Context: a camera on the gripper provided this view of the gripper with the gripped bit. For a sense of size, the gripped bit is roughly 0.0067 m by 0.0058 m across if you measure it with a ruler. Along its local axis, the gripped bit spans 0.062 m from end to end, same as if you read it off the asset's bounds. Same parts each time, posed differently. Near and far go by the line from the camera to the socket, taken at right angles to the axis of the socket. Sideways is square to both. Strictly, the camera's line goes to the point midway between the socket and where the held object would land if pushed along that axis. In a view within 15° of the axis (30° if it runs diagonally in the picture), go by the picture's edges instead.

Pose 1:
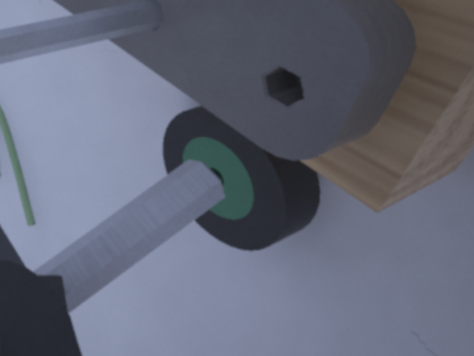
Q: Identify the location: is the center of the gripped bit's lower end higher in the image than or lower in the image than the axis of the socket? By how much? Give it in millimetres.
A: 8.4 mm lower

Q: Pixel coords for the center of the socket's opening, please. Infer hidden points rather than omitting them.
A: [282, 87]

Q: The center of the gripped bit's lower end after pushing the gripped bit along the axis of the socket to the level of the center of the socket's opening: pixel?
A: [306, 136]

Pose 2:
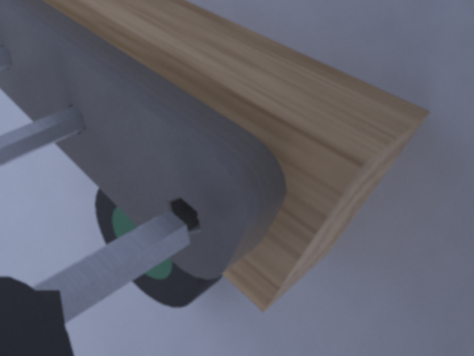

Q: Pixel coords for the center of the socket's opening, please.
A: [183, 215]

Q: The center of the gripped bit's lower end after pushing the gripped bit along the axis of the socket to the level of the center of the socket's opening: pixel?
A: [196, 214]
